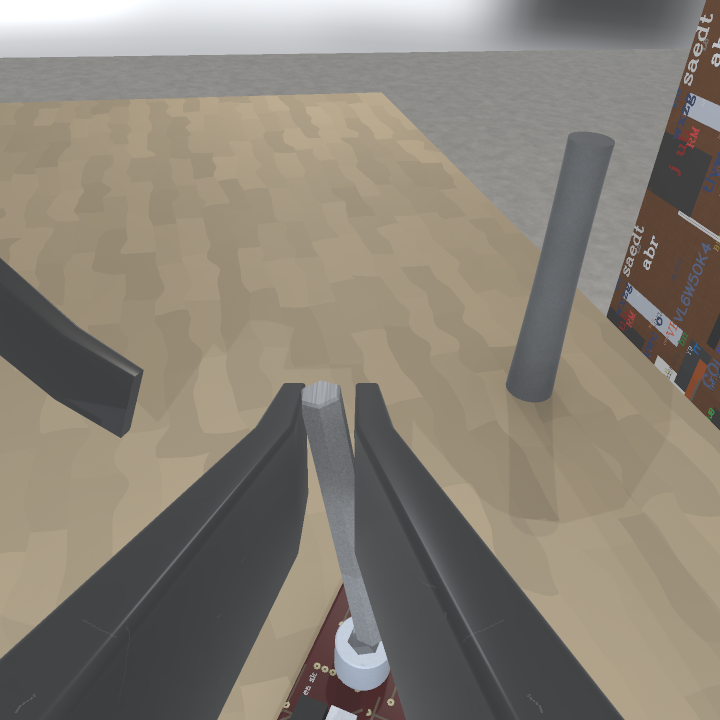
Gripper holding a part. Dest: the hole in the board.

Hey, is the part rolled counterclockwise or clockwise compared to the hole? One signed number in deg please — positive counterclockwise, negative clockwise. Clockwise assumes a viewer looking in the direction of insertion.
+21.4
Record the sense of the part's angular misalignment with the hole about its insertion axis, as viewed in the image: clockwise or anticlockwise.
anticlockwise
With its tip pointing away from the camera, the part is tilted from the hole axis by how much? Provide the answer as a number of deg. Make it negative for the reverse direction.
-1.2
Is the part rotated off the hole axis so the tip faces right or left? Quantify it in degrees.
Right, 10.6 degrees
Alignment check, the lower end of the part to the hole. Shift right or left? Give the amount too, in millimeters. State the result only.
Left, 1.7 mm
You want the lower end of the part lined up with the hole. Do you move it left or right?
Left
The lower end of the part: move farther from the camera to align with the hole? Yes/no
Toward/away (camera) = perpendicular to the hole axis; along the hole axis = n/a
Yes
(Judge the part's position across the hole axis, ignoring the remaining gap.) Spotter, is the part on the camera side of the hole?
Yes
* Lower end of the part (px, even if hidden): [372, 631]
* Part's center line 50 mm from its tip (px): [339, 484]
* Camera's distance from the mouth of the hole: 18.3 cm
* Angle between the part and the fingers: 71.8 degrees
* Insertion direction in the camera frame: [-0.05, 0.80, 0.60]
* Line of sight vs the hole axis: 30.5 degrees
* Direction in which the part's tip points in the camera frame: [0.14, 0.81, 0.56]
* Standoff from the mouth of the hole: 9.3 mm
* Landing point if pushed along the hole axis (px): [370, 652]
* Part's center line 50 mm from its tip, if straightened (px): [386, 489]
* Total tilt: 10.7 degrees
